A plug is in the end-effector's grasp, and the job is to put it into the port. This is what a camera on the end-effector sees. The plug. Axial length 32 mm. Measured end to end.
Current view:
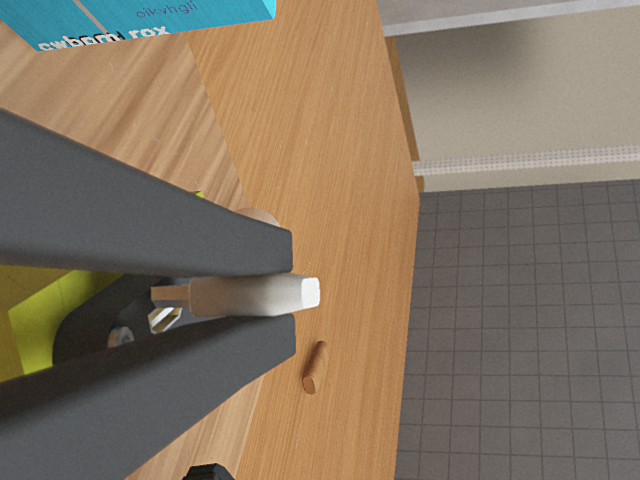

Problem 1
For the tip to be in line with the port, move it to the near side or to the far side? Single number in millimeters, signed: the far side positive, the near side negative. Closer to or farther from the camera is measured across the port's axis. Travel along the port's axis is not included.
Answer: 4
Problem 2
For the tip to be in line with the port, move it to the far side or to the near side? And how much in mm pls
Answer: Far side, 4 mm
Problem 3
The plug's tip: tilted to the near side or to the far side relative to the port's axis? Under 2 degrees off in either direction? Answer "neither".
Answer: neither
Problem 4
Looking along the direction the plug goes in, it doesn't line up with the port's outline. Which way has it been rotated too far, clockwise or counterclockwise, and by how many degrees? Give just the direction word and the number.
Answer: clockwise 19.3
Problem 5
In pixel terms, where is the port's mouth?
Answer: (166, 313)
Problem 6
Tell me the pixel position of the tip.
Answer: (166, 296)
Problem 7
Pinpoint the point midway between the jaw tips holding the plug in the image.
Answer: (264, 293)
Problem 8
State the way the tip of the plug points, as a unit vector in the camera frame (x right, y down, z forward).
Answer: [-0.96, 0.04, 0.28]
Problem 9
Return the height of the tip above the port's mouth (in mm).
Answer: 2 mm
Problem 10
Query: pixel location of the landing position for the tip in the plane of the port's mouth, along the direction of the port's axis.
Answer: (158, 296)
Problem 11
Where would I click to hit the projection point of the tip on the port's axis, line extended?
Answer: (175, 313)
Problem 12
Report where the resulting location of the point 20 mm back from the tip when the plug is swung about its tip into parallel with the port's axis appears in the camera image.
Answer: (254, 294)
